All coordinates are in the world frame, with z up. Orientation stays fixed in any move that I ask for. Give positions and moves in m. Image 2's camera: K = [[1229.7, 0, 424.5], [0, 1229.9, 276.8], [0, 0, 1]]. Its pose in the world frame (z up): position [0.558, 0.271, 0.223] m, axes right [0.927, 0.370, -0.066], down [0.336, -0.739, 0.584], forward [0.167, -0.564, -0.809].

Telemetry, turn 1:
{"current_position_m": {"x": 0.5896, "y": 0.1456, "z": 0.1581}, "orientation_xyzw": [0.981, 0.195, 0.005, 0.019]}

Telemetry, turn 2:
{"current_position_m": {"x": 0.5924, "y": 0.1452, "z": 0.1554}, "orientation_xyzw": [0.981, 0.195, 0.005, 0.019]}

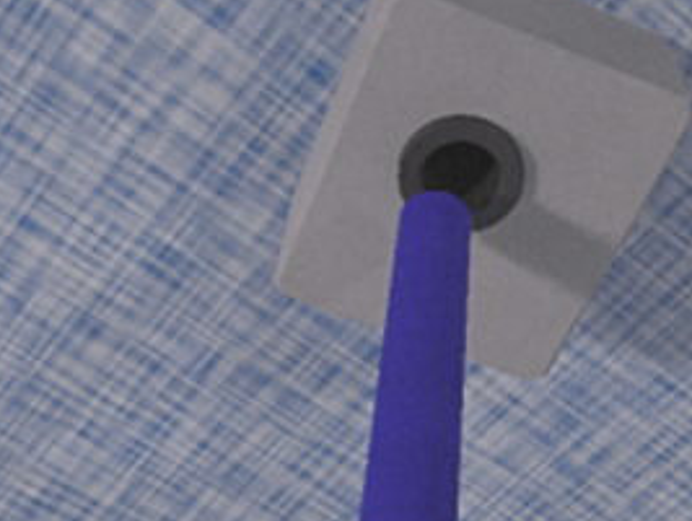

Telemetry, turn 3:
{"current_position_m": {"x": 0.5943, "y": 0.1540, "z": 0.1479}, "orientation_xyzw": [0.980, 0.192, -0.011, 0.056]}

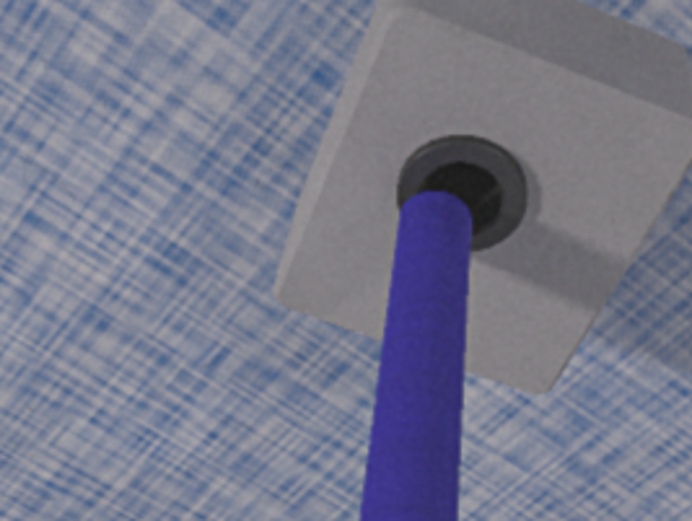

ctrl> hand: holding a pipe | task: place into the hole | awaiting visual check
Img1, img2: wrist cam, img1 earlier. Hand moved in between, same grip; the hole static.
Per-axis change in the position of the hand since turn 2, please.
{"x": 0.0019, "y": 0.0088, "z": -0.0075}
